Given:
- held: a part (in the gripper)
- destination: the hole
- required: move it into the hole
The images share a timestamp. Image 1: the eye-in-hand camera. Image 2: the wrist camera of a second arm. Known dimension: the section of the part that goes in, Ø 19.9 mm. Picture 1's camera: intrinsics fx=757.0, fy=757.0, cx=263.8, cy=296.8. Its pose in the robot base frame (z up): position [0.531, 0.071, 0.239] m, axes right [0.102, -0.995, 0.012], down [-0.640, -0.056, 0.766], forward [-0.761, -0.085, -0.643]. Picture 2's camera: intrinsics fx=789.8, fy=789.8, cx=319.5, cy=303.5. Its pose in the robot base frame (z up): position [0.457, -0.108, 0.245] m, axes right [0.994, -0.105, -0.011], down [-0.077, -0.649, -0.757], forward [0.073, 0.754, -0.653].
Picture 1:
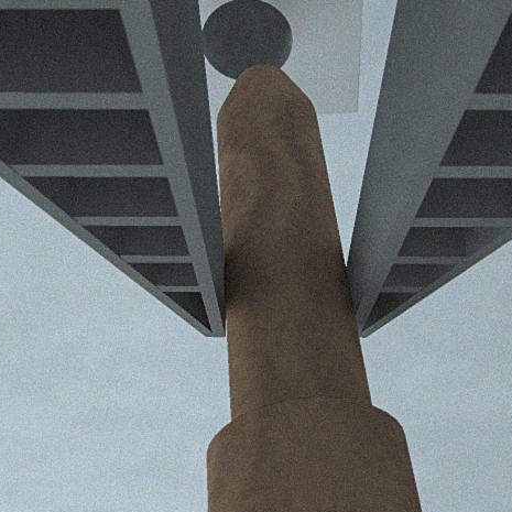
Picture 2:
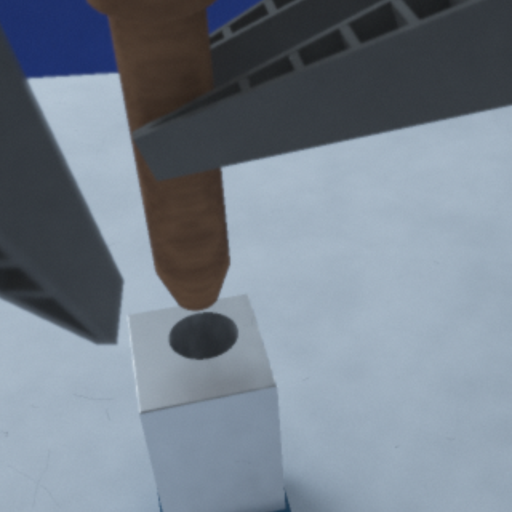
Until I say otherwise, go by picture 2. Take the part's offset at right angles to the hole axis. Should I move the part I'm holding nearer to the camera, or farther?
I should move it farther.
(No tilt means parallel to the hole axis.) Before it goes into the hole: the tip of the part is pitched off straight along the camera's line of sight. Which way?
Away from the lens
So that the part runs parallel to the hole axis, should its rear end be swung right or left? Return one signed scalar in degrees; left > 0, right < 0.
0
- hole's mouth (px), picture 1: (247, 41)
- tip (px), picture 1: (262, 89)
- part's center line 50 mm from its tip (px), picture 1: (283, 266)
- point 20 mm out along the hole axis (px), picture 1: (246, 95)
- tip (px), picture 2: (197, 295)
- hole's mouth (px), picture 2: (203, 335)
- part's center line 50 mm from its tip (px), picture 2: (175, 138)
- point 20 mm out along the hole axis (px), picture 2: (195, 281)
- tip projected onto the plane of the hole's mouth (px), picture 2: (204, 342)
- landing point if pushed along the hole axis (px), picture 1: (261, 42)
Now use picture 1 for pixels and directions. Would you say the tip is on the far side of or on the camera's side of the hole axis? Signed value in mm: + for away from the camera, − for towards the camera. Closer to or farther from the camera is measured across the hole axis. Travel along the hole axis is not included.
0.2
